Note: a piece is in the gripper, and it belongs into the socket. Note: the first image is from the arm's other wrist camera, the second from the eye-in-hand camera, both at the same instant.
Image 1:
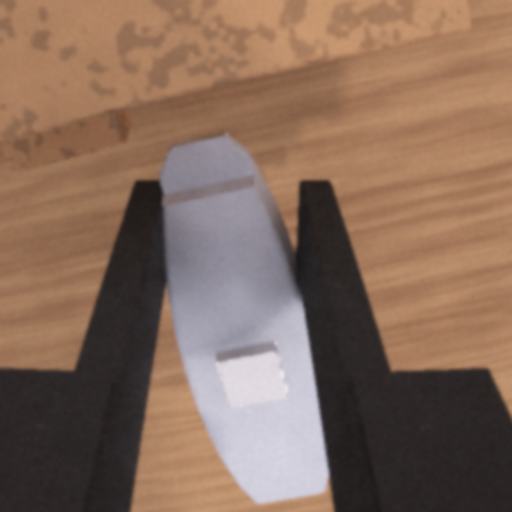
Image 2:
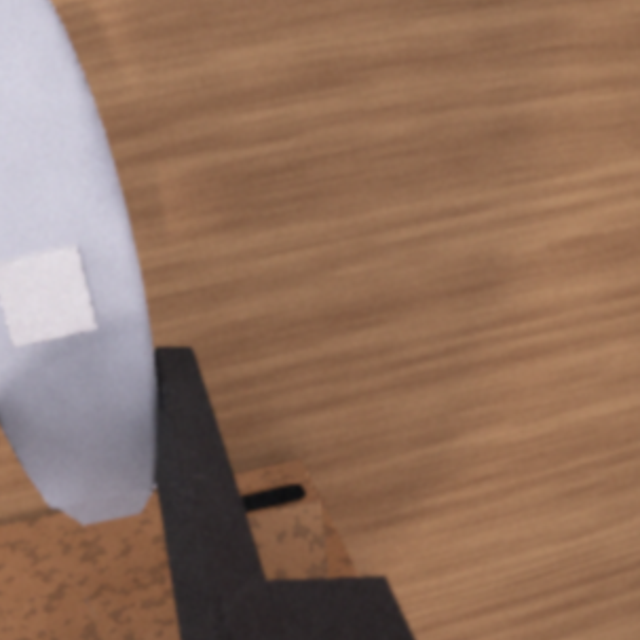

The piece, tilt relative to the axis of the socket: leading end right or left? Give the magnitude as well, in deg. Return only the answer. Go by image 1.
1 degree right
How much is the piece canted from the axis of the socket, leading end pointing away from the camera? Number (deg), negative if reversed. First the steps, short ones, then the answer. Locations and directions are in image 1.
Leading end at (197, 139)
50 mm back along its center line: (259, 368)
If it were straight, that would be at (262, 359)
The difference has a component of 7.6 px toward the camera
At about 3.04 px/mm, that's 7.6 / 3.04 = 2.5 mm
Its back end leans asin(2.5 / 50) = 3° that way, so its leading end points away from the camera
Final answer: 3
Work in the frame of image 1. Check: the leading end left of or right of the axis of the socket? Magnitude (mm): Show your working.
Leading end at (197, 139), socket at (72, 149)
Gap along the axis ≈ 3.7 mm
Pushed straight in, it lands at (192, 120)
Its miss has a component of 122.8 px right
Scale that way ≈ 5.73 px/mm
Offset = 122.8 / 5.73 = 21.4 mm
Final answer: 21.4 mm right
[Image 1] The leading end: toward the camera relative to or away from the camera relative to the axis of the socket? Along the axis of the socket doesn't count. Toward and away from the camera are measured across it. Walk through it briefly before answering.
Image 1: leading end at (197, 139), socket at (72, 149)
Image 2: leading end at (111, 515), socket at (249, 502)
Let g be the gap along the axis, d the offset away from image 1's camera, and s the offset to the right in image 1
s ≈ 21.4 mm
In image 1 it looks 5.8 mm out along the axis: 0.95 g - 0.31 d + 0.03 s = 5.8
In image 2 it looks 2.0 mm out along the axis: 0.87 g + 0.49 d + 0.07 s = 2.0
Solving: g = 3.6 mm, d = -5.5 mm
Final answer: toward
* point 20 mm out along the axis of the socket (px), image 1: (107, 244)
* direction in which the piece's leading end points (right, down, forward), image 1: [-0.23, -0.88, -0.42]
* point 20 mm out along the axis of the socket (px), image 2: (228, 390)
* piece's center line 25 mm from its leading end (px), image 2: (75, 375)
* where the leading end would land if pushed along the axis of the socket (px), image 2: (116, 534)
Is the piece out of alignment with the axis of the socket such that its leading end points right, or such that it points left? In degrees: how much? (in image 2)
1 degree left
